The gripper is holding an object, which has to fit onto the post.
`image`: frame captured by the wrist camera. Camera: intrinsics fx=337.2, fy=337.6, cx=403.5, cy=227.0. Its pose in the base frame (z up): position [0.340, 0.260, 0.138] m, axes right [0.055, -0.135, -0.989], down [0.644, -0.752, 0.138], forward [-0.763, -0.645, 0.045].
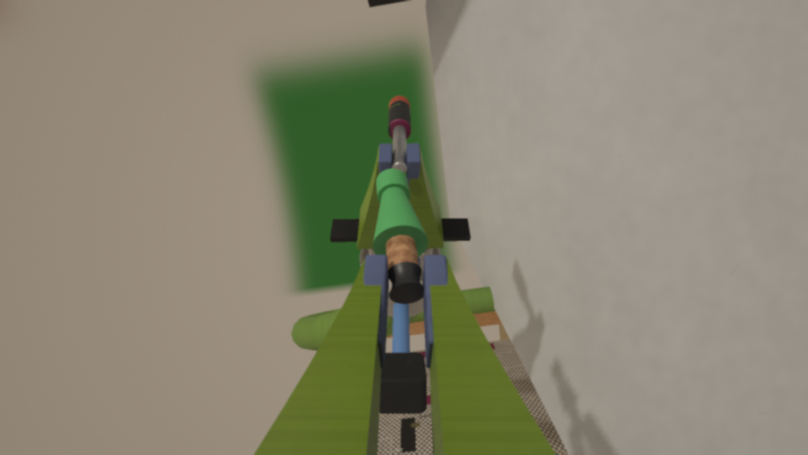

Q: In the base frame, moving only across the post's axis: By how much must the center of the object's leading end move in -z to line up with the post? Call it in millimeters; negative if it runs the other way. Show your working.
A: Move right ≈ 4.2 mm, along [0.05, -0.16, -0.99]
Move away from the camera ≈ 15.0 mm, along [-0.01, -0.99, 0.16]
z: 4.2 × -0.99 + 15.0 × 0.16 = -1.8 mm
Answer: 1.8
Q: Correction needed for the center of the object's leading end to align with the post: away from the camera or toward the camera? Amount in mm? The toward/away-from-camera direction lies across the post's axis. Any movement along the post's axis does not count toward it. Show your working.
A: Leading end at (391, 181), post at (399, 169)
Gap along the axis ≈ 36.7 mm
Pushed straight on, it lands at (392, 146)
Its miss has a component of 22.4 px toward the camera
Scale that way ≈ 1.49 px/mm
Offset = 22.4 / 1.49 = 15.0 mm
Answer: 15.0 mm away
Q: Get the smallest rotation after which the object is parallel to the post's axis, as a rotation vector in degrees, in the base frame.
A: [0, -5, 5]
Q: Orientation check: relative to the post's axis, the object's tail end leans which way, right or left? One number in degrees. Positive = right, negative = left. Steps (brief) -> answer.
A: Leading end at (391, 181)
50 mm back along its center line: (402, 257)
If it were straight, that would be at (389, 251)
The difference has a component of 13.3 px right
At about 2.54 px/mm, that's 13.3 / 2.54 = 5.2 mm
Its tail end leans asin(5.2 / 50) = 6° that way, so its leading end points left
Answer: 6
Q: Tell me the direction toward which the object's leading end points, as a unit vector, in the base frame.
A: [-0.99, 0.09, 0.04]
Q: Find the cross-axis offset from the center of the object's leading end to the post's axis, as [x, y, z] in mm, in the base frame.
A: [0.1, -15.5, -1.7]
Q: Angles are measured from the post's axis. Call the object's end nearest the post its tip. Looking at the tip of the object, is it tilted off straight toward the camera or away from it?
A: Toward
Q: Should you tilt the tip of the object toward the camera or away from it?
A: away
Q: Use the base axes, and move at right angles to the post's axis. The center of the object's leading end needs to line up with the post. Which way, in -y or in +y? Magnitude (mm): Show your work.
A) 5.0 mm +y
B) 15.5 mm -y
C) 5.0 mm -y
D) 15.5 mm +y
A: Move right ≈ 4.2 mm, along [0.05, -0.16, -0.99]
Move away from the camera ≈ 15.0 mm, along [-0.01, -0.99, 0.16]
y: 4.2 × -0.16 + 15.0 × -0.99 = -15.5 mm
Answer: B
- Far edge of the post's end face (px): (399, 174)
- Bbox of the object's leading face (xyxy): [376, 168, 406, 193]
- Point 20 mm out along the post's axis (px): (399, 187)
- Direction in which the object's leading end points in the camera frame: [-0.11, -0.70, 0.70]
